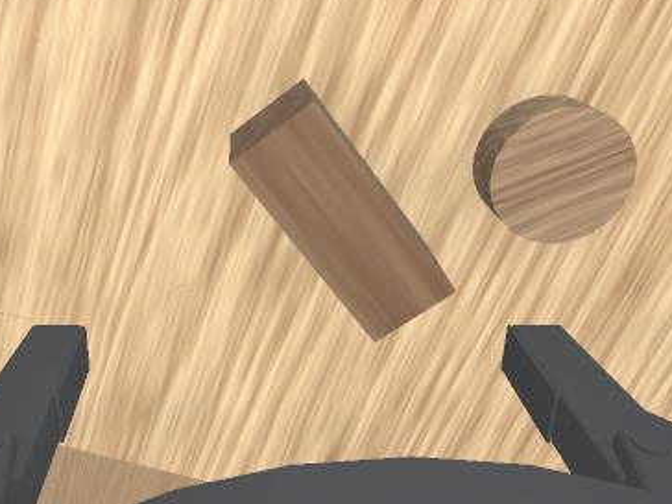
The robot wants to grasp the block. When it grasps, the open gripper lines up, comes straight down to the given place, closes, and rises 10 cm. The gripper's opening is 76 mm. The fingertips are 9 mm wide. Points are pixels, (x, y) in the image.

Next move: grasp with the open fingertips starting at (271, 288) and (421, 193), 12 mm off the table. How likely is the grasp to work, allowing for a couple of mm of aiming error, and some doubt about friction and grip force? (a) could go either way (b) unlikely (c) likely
c
